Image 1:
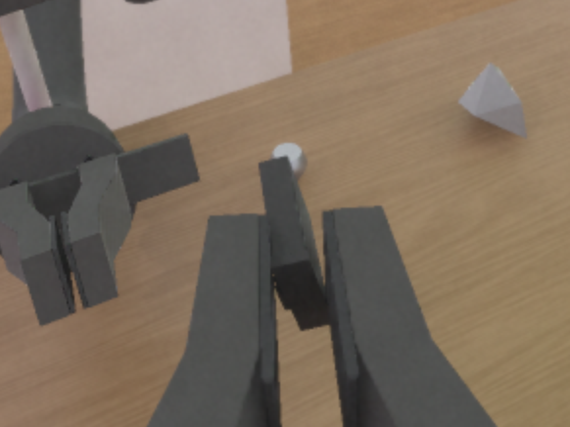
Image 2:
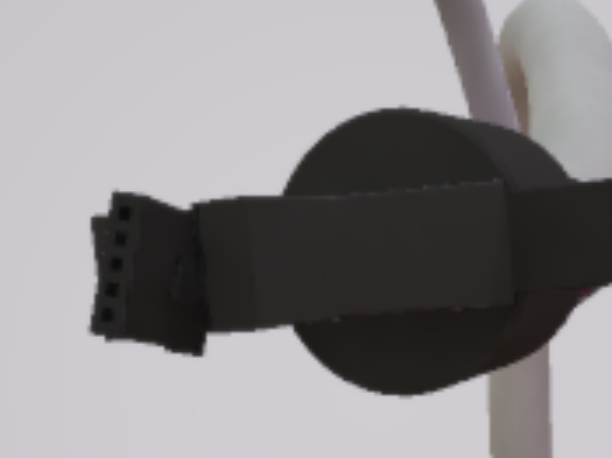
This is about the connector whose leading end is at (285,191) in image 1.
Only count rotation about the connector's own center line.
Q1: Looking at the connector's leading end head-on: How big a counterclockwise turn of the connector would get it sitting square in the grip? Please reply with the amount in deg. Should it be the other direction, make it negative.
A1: +11

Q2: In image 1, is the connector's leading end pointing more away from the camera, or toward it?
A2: Away

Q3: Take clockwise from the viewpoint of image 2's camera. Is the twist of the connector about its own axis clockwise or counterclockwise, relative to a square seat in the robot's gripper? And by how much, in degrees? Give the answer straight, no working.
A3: Clockwise, 11°

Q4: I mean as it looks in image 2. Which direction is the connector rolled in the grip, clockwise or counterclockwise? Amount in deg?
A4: Clockwise, 11°
